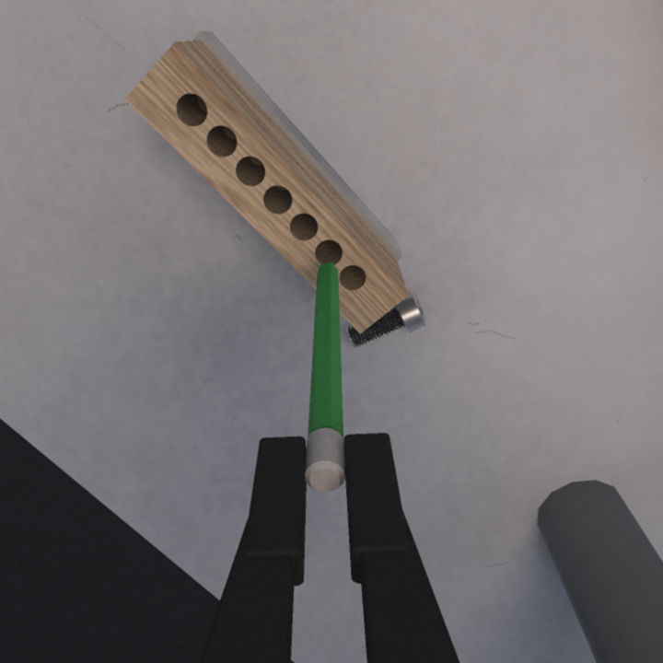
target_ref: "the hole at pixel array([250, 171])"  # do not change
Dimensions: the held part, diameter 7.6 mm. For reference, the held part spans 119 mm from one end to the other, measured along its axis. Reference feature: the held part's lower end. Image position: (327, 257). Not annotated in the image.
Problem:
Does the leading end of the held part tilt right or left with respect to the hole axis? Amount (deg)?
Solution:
1° right
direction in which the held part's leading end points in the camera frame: [0.00, -0.46, 0.89]
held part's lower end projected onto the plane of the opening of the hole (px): (327, 256)
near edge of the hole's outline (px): (252, 156)
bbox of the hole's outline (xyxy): [235, 156, 265, 186]
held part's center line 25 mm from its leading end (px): (327, 283)
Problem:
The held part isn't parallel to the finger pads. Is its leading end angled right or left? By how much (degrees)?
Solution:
1° right
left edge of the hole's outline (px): (235, 168)
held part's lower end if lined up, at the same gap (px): (250, 172)
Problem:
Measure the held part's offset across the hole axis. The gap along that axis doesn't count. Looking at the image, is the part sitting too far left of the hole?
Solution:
No
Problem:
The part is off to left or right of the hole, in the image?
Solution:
Right
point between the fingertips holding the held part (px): (325, 450)
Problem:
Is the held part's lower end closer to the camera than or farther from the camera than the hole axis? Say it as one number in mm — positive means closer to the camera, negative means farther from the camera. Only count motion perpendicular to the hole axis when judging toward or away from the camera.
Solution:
-25.3
